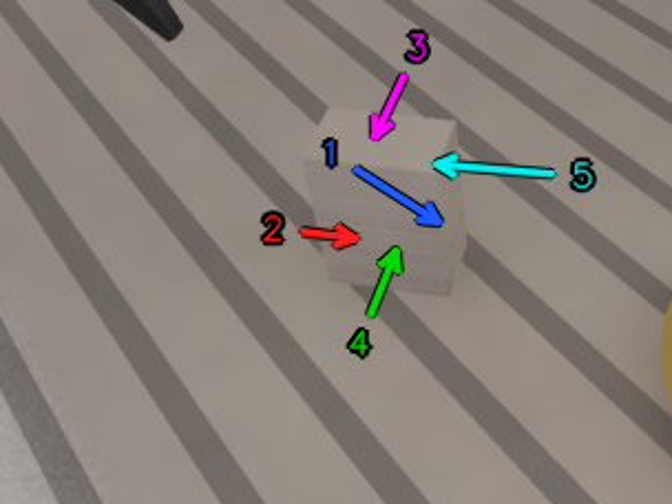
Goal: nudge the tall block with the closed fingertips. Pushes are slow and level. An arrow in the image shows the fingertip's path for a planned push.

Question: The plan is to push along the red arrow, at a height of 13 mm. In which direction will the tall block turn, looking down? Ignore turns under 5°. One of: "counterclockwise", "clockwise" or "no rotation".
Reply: no rotation

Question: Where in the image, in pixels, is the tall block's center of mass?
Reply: (390, 204)

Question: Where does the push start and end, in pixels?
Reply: From (303, 231) to (354, 238)
